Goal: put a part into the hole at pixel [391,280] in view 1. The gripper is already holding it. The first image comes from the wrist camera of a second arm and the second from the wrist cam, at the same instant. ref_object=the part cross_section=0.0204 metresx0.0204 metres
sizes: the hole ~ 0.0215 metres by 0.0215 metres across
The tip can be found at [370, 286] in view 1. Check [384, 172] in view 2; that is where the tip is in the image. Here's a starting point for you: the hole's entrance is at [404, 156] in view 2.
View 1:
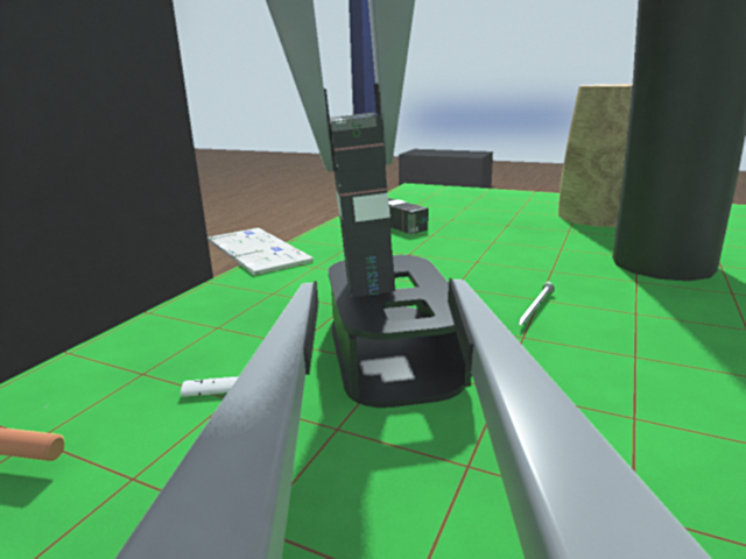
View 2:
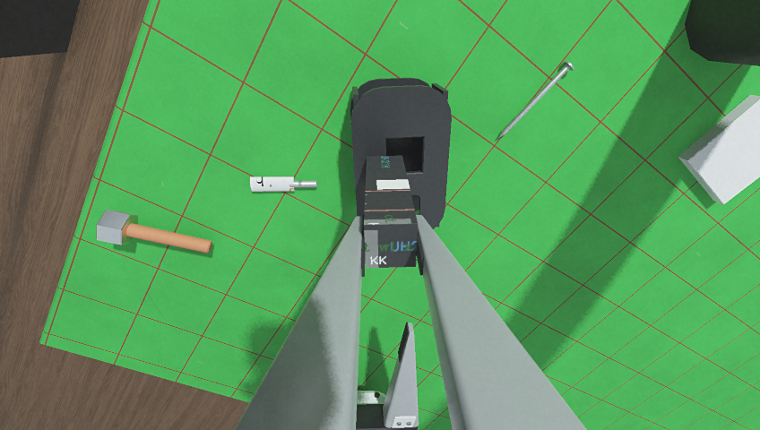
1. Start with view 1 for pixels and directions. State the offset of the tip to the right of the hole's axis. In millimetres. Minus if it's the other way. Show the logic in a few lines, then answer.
Tip at [370, 286], hole at [391, 280]
Gap along the axis ≈ 1.4 mm
Pushed straight in, it lands at [370, 289]
Its miss has a component of 21.1 px left
Scale that way ≈ 2.05 px/mm
Offset = 21.1 / 2.05 = 10.3 mm
Answer: -10.3
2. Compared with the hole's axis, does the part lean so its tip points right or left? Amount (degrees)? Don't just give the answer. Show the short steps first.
Tip at [370, 286]
50 mm back along its center line: [360, 182]
If it were straight, that would be at [367, 181]
The difference has a component of 7.5 px left
At about 2.26 px/mm, that's 7.5 / 2.26 = 3.3 mm
Its rear end leans asin(3.3 / 50) = 4° that way, so its tip points right
Answer: Right, 4 deg
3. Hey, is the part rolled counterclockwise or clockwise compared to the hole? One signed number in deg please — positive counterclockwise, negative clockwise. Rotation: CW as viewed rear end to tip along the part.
-1
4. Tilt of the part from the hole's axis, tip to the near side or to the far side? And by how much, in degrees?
Far side, 1 deg
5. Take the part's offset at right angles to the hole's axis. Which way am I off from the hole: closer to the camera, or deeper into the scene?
Closer to the camera.
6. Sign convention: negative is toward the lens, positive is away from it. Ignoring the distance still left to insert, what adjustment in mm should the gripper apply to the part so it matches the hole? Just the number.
10.7
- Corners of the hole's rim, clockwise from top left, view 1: [366, 274], [407, 271], [418, 286], [374, 290]
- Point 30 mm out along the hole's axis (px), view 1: [390, 221]
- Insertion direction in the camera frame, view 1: [0.03, 0.93, 0.36]
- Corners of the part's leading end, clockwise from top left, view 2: [366, 156], [402, 155], [401, 187], [367, 188]
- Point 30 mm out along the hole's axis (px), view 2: [413, 175]
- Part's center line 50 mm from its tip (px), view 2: [388, 212]
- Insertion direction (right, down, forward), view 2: [-0.09, -0.47, 0.88]
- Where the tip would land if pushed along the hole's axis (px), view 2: [384, 171]
